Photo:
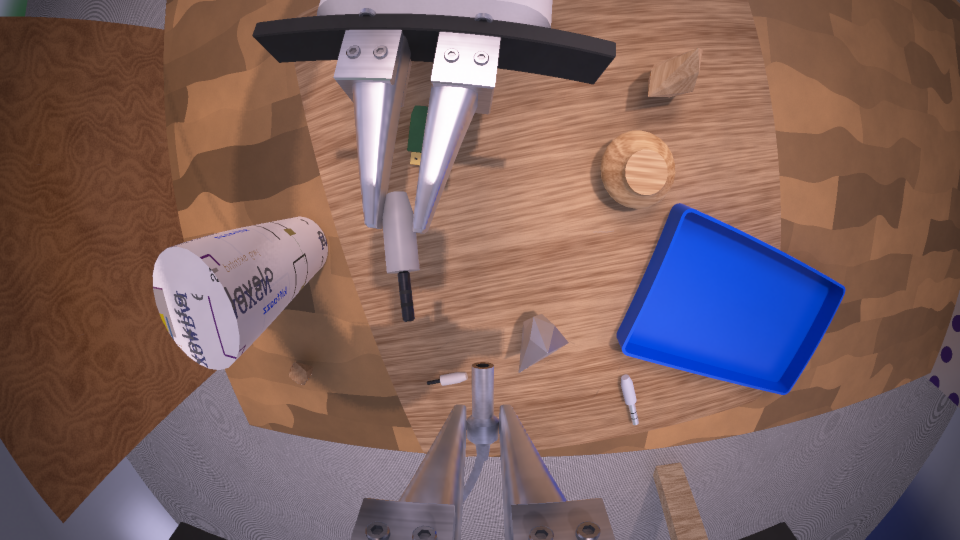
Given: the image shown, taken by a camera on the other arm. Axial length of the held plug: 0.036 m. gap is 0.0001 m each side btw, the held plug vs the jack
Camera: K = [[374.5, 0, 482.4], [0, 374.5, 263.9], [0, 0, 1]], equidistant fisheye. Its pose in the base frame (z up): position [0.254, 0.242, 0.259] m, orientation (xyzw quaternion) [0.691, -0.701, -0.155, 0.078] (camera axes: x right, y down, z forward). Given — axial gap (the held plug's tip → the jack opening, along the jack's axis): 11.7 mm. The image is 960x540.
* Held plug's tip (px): (409, 321)
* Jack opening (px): (482, 365)
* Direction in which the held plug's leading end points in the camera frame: [0.12, 0.99, -0.07]
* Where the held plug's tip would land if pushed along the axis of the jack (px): (410, 361)

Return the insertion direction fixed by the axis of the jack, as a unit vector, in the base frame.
[-0.96, 0.00, 0.29]

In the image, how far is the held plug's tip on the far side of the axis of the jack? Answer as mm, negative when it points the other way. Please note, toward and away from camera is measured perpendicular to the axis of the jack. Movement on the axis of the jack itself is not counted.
4.8

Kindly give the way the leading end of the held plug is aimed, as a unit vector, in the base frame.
[-0.92, -0.13, 0.37]

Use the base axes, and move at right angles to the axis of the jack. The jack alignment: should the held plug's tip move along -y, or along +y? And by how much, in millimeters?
-y, 20.8 mm

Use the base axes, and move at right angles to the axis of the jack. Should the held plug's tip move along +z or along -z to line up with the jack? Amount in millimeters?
+z, 0.4 mm

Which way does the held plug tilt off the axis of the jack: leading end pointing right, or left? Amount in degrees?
Right, 6°

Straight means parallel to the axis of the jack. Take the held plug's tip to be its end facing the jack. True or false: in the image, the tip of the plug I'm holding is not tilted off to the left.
True

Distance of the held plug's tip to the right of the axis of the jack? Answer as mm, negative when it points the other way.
-20.2

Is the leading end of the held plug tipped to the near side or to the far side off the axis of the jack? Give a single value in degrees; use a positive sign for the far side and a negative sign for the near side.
-7

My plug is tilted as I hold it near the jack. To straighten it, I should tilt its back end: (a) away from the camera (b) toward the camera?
b
